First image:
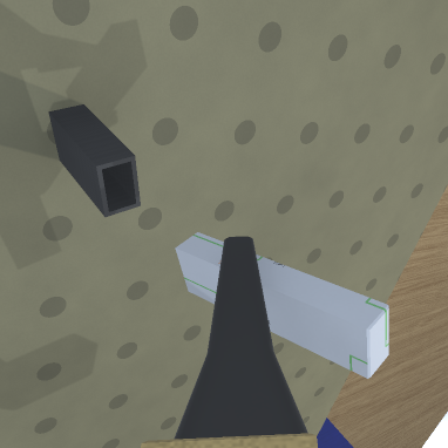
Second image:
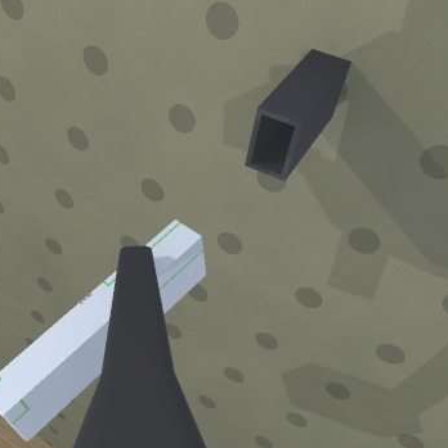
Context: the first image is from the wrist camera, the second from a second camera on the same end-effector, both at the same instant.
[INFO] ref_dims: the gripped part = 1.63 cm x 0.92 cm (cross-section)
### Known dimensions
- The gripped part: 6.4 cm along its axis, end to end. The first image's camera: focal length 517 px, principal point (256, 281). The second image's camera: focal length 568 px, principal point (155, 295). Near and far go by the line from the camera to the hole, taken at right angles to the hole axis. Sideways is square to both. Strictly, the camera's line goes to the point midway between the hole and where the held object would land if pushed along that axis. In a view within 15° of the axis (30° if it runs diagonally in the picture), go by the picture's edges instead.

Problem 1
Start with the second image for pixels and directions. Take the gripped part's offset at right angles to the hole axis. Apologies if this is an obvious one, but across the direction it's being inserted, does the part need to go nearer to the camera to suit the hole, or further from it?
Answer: nearer
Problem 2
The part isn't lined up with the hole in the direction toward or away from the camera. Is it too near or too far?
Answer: Too far
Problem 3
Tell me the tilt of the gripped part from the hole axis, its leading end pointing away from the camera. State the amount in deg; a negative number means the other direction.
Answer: -17
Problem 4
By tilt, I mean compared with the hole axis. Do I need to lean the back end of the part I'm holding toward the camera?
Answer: Yes.
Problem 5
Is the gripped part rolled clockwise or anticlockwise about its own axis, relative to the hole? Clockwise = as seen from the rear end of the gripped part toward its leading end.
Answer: anticlockwise
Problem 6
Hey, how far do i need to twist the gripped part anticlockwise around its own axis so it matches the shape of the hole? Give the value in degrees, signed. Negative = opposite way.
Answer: -6
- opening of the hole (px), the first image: (119, 187)
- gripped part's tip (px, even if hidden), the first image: (191, 261)
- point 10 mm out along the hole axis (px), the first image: (132, 200)
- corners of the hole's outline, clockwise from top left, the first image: (101, 169), (131, 161), (136, 203), (108, 212)
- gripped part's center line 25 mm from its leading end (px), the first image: (253, 288)
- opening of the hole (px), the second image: (271, 145)
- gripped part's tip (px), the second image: (192, 246)
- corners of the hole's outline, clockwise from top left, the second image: (261, 114), (295, 126), (281, 175), (250, 163)
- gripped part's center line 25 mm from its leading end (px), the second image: (124, 307)
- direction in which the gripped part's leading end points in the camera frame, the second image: [0.70, -0.64, 0.32]
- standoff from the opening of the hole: 51 mm
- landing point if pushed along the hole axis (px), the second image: (269, 152)
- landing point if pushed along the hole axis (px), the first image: (119, 180)
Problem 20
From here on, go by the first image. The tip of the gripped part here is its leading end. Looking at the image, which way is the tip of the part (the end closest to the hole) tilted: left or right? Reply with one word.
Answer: left
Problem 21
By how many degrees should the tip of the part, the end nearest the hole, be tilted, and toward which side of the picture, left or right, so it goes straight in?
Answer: 18° to the right
